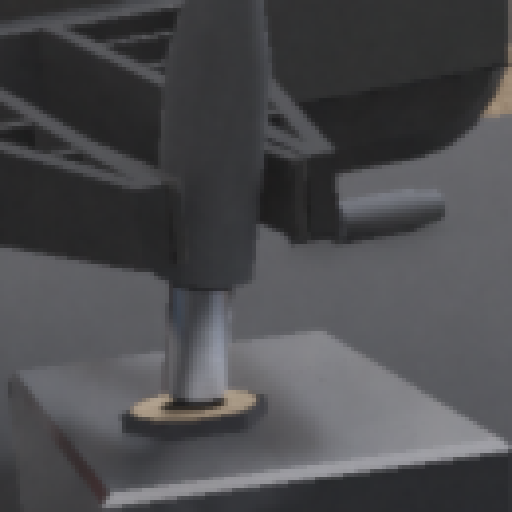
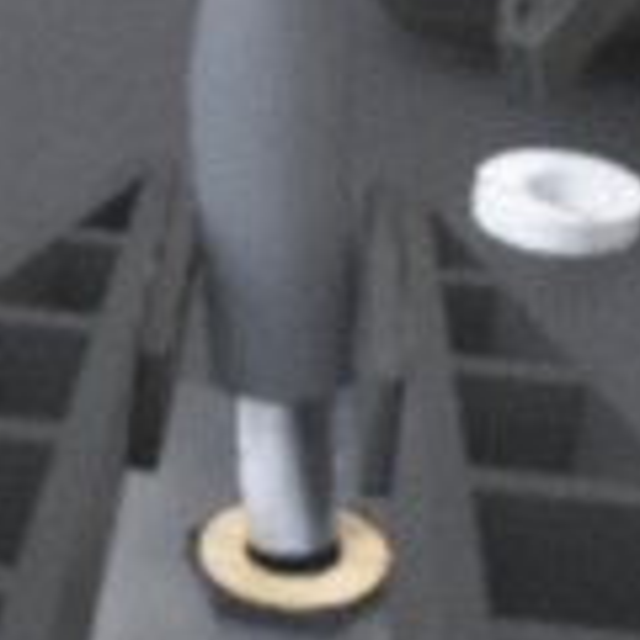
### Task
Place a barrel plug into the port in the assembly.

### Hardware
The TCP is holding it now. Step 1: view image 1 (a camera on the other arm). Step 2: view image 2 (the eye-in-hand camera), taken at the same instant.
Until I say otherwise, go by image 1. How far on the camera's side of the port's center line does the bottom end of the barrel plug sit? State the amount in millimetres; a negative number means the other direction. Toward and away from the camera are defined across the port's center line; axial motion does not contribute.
0.0
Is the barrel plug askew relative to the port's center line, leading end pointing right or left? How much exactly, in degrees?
8.7° left
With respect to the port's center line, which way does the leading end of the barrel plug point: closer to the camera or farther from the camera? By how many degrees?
4.2° farther
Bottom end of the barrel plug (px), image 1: (193, 399)
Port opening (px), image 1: (193, 404)
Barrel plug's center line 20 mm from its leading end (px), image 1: (210, 167)
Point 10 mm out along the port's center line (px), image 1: (184, 290)
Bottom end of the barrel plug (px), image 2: (294, 543)
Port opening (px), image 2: (293, 550)
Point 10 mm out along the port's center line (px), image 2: (305, 405)
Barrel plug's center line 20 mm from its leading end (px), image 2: (277, 222)
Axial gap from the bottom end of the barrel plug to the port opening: 0.5 mm
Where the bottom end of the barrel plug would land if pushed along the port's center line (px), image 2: (293, 550)
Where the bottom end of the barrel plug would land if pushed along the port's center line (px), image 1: (193, 404)
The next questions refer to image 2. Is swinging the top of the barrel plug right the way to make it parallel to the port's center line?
Yes
